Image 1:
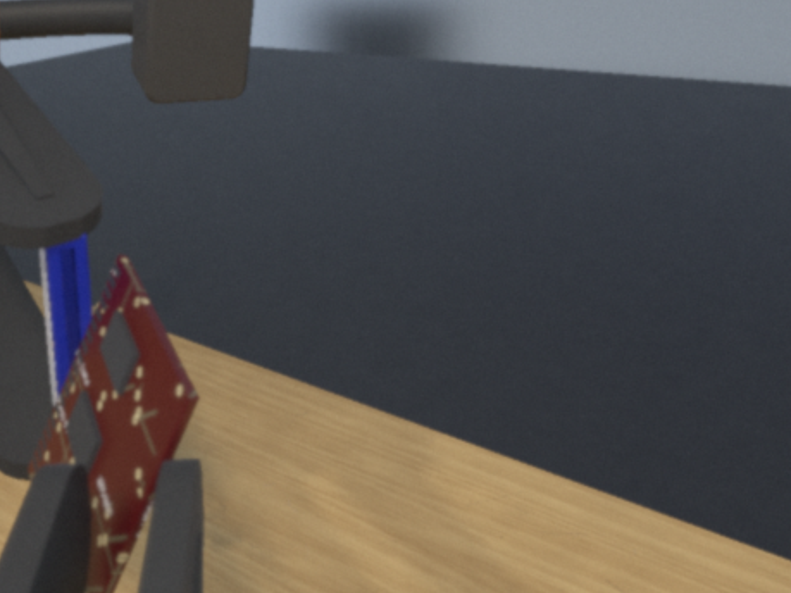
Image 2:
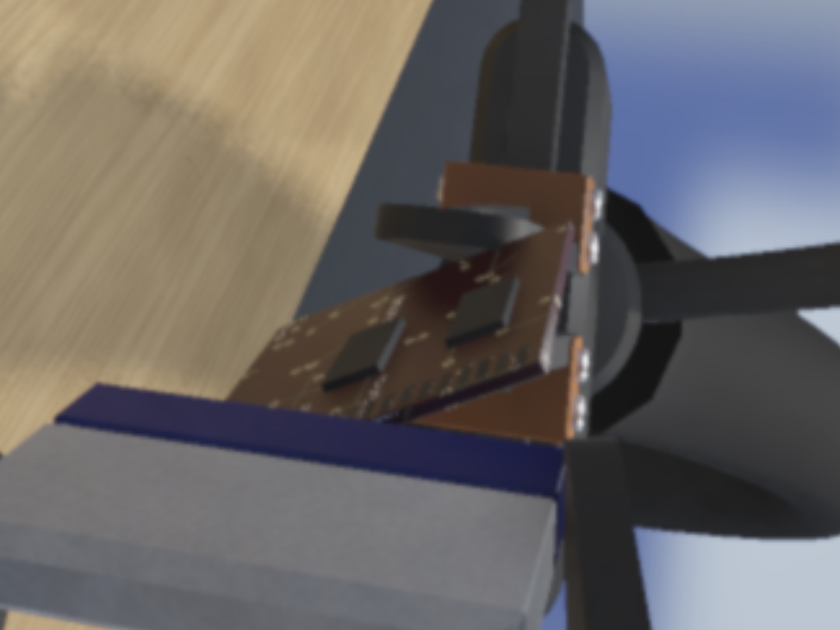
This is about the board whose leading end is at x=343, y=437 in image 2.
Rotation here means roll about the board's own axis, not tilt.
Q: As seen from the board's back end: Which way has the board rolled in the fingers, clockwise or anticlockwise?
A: clockwise
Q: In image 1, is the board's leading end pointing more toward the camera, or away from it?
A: away
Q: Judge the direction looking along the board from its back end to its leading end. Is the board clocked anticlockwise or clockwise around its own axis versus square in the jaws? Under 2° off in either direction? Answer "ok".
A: clockwise
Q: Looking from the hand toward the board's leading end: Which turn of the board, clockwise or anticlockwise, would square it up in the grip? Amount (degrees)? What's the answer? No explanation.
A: 27° anticlockwise
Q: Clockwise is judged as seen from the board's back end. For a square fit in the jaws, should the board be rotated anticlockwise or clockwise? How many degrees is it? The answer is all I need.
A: 27° anticlockwise
